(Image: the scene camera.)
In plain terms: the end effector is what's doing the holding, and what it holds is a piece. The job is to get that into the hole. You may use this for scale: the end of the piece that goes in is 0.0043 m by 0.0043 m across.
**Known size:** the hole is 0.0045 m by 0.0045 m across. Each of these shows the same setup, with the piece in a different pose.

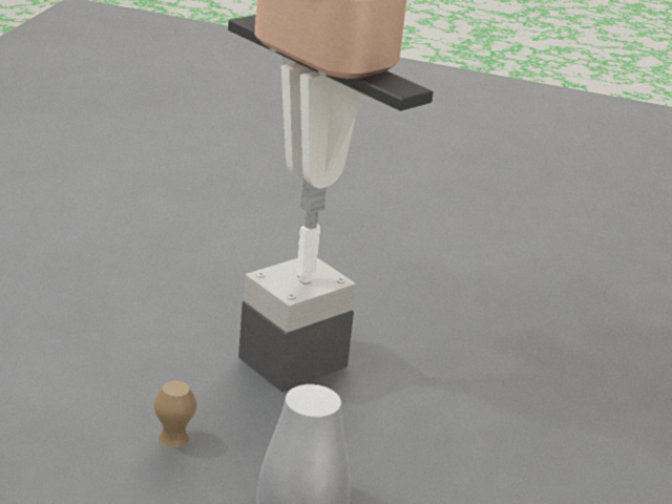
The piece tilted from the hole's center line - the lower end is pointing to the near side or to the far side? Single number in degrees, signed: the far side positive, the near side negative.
0
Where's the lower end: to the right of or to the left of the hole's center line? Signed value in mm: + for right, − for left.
0

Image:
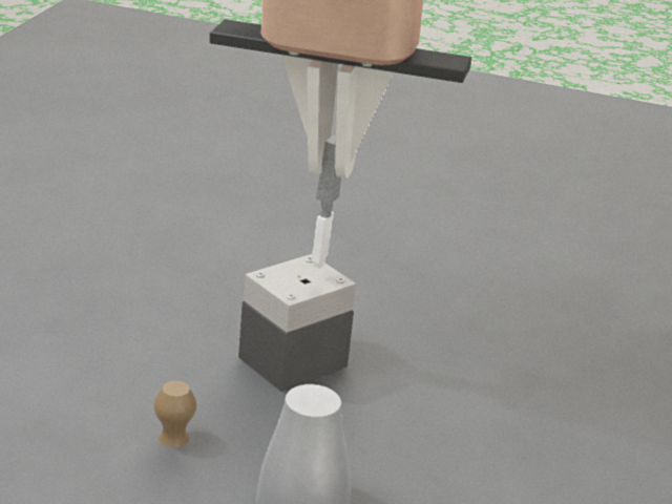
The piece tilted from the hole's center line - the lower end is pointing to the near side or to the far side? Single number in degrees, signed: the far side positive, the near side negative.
7
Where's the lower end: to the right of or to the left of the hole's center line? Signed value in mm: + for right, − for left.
6

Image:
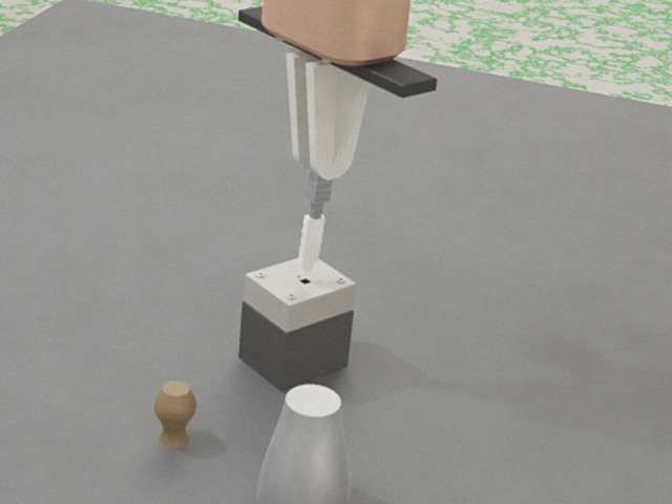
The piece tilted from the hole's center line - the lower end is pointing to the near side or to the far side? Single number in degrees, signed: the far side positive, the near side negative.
3
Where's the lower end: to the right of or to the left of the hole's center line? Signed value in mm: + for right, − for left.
0

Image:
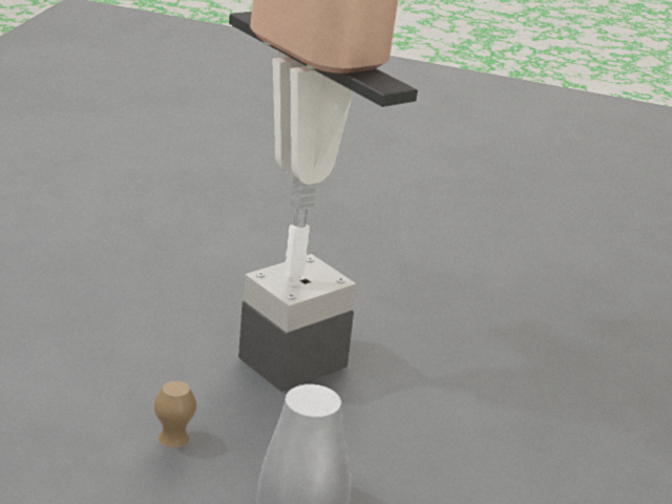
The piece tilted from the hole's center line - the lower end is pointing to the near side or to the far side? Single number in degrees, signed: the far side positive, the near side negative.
-8
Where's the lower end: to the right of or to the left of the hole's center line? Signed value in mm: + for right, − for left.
-6

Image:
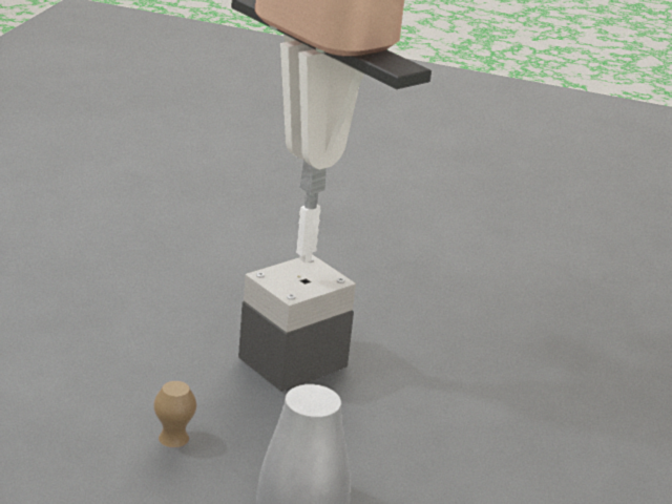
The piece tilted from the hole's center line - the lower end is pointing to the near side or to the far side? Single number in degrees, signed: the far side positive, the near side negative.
4
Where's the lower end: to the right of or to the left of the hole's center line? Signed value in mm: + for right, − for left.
-1

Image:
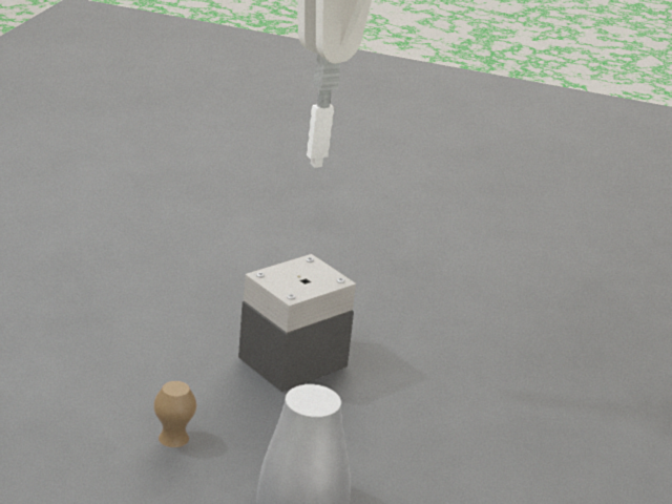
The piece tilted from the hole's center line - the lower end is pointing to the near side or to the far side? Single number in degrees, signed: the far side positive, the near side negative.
2
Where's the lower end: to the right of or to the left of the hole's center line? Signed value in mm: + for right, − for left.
0

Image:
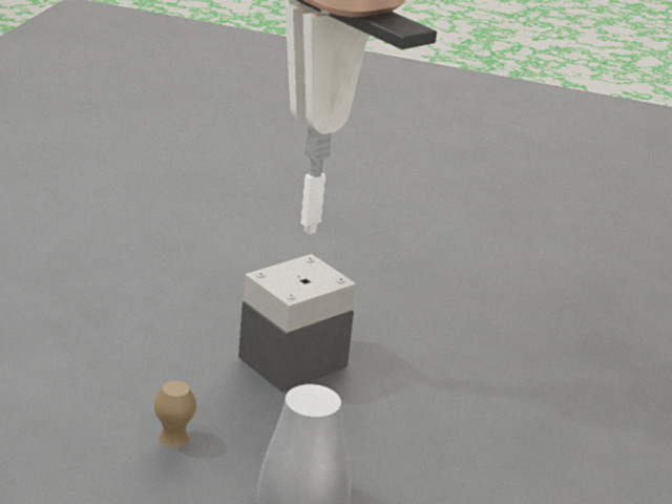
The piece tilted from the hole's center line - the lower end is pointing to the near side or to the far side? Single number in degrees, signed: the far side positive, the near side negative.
0
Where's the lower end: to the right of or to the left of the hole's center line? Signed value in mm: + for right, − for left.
0

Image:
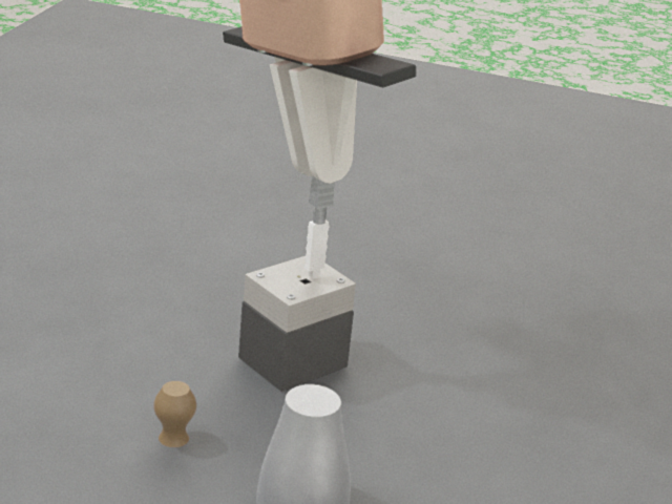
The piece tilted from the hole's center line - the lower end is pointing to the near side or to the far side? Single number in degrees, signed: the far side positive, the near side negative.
0
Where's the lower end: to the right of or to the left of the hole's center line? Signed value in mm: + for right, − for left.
4
